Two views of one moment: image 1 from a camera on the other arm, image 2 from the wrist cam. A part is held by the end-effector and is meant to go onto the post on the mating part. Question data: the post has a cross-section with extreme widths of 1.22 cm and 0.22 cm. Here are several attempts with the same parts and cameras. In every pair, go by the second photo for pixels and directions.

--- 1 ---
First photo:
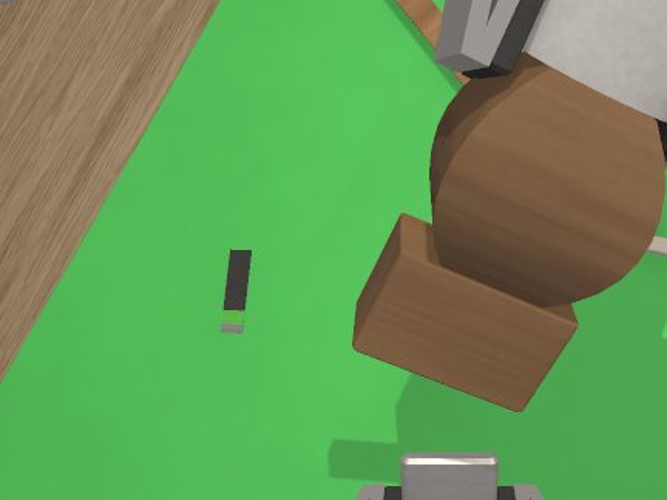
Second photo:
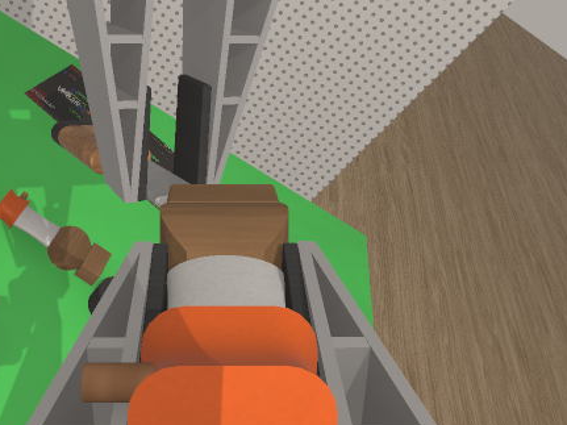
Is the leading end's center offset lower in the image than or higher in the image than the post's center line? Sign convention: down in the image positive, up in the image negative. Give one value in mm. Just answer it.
-1.9
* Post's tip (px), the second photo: (182,199)
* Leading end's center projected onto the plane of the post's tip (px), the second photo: (189,190)

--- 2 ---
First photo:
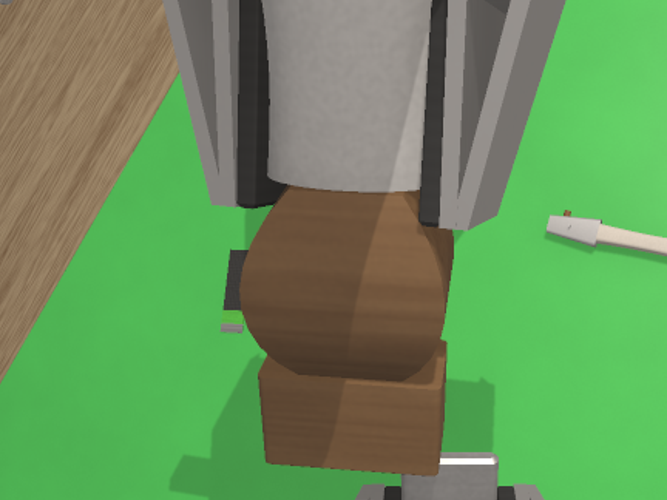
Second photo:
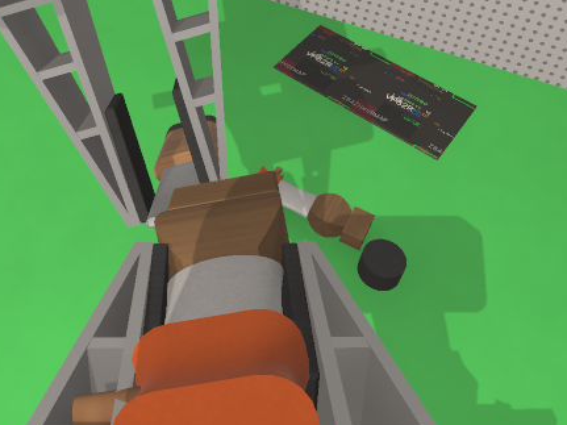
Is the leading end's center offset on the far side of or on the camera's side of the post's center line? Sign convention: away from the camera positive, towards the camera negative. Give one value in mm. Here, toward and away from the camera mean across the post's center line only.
-4.5
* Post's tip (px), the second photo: (175,217)
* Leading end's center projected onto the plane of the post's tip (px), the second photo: (228,201)

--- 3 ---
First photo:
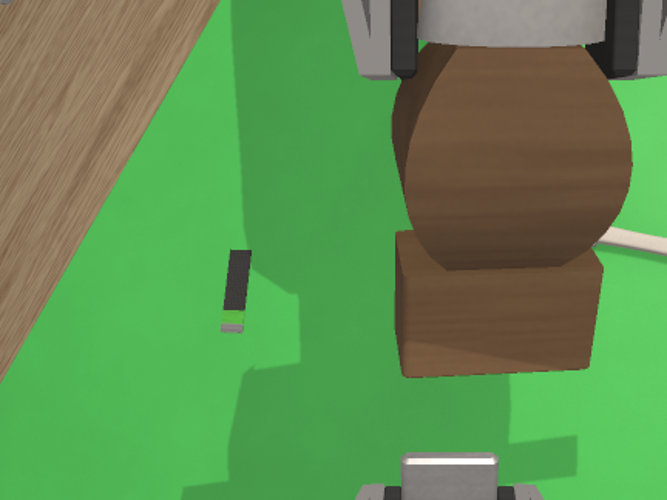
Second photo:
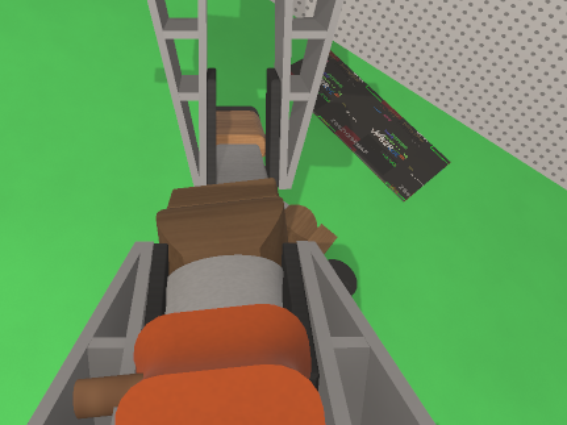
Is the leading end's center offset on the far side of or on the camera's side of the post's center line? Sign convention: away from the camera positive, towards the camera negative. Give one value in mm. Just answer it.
-2.2
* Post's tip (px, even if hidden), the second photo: (244,191)
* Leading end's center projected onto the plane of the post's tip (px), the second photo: (224,183)

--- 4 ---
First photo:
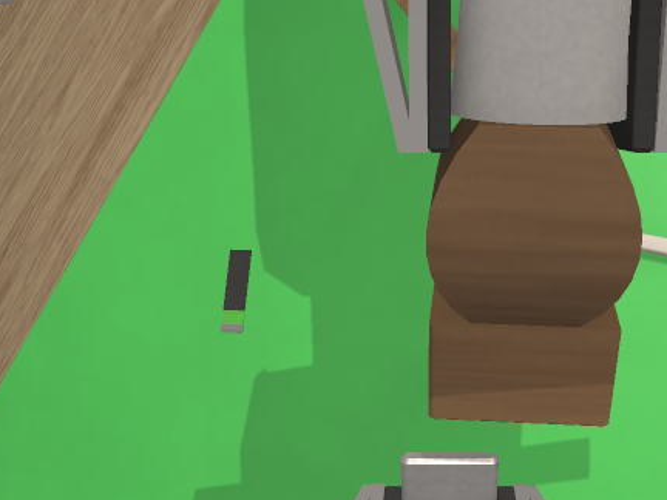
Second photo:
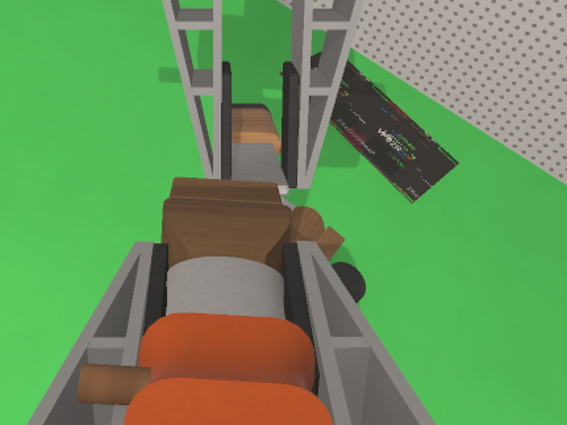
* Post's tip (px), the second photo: (260,191)
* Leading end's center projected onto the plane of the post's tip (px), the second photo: (223,191)

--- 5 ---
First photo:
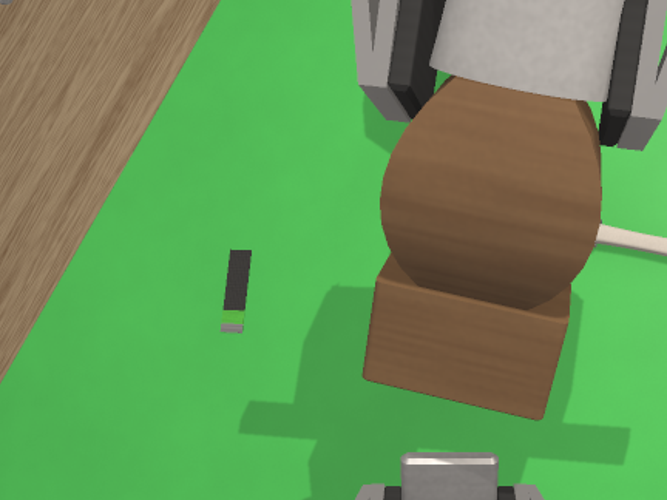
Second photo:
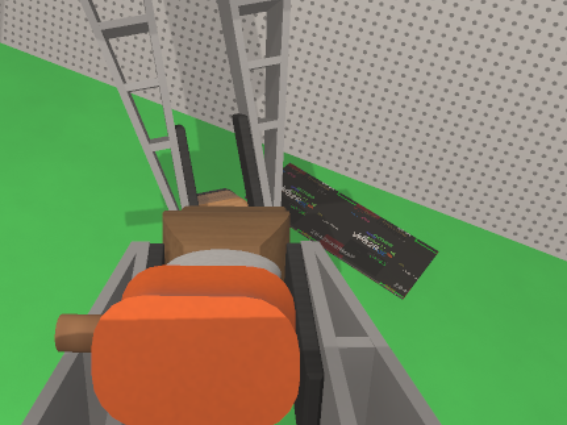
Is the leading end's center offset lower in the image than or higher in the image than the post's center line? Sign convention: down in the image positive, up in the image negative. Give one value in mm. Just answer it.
-1.2
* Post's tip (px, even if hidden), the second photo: (233,231)
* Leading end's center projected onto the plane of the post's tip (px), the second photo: (228,226)
